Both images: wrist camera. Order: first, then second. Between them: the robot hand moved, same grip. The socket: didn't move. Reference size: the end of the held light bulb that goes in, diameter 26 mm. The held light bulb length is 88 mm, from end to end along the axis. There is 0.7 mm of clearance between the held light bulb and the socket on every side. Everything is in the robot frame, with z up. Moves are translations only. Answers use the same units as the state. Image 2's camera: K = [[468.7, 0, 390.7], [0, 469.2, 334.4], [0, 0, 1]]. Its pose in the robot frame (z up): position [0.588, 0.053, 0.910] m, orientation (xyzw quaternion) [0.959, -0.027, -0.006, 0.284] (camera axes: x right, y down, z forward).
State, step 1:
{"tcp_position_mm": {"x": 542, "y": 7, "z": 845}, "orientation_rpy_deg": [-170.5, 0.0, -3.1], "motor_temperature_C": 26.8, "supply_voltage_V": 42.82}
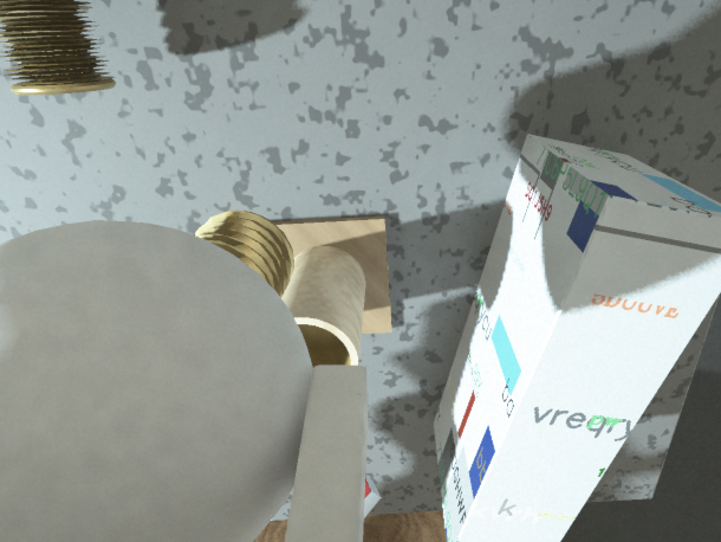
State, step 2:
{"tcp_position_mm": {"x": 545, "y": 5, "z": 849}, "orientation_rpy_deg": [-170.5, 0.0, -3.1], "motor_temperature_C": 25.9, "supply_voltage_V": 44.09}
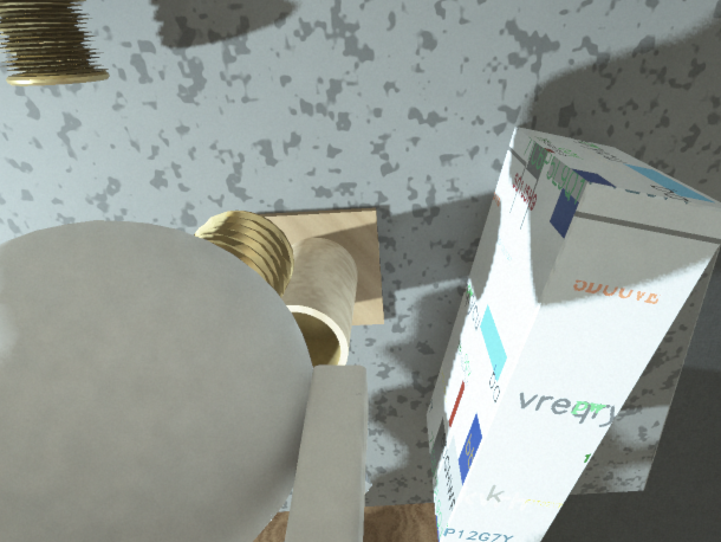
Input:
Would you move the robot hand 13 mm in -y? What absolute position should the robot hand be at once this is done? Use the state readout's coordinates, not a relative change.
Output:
{"x": 545, "y": -8, "z": 849}
